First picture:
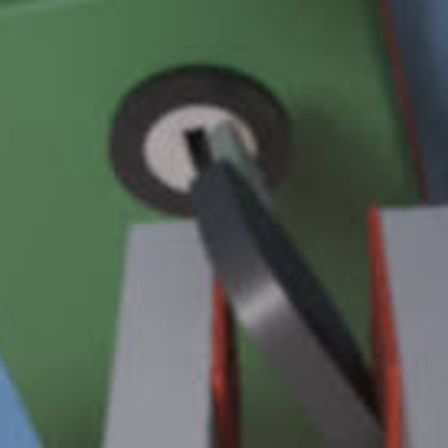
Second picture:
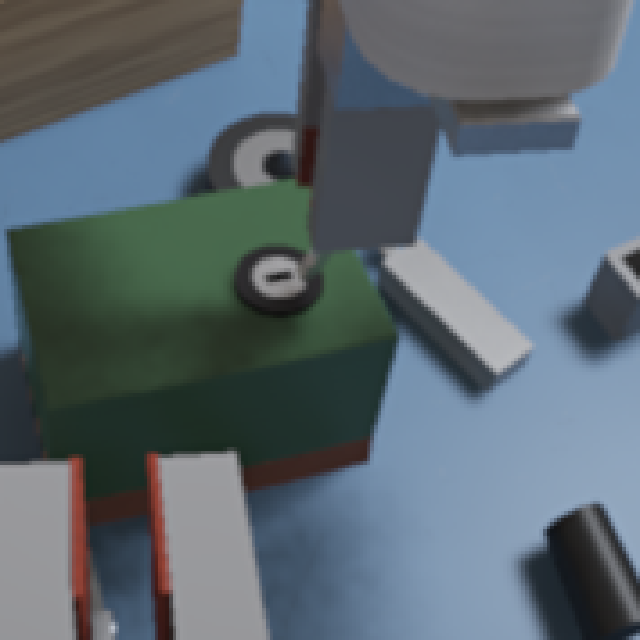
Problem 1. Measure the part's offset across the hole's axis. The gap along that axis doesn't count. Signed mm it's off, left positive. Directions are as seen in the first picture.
-3 mm
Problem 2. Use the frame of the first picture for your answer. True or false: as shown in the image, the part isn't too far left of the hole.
True
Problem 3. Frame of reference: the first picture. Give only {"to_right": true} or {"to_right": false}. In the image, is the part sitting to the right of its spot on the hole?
{"to_right": true}
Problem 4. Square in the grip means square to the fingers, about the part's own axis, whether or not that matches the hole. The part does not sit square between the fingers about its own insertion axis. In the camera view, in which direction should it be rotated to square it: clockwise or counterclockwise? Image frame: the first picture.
Clockwise
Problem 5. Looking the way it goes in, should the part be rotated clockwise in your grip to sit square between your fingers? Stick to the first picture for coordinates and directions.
Yes
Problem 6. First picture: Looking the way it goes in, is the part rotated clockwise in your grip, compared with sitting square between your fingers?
No
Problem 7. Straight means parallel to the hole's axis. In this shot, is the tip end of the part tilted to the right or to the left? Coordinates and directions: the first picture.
It's tilted to the left.
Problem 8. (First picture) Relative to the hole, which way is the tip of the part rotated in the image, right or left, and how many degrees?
Left, 9 degrees
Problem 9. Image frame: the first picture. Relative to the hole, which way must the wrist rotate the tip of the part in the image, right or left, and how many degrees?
Right, 9 degrees
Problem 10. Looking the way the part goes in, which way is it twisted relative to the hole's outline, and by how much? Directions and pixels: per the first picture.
Counterclockwise, 18°
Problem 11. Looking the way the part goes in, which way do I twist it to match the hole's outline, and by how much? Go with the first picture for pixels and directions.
Clockwise, 18°
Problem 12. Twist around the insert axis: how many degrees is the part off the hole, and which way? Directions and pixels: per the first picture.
18°, counterclockwise
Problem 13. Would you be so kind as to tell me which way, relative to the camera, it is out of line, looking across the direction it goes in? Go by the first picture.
Toward the camera
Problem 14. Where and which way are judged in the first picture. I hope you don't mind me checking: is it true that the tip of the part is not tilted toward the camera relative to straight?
Yes
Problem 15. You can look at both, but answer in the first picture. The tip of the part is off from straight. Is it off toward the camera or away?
away
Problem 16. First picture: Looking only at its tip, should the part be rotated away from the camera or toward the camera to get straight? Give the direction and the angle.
Toward the camera, 17°
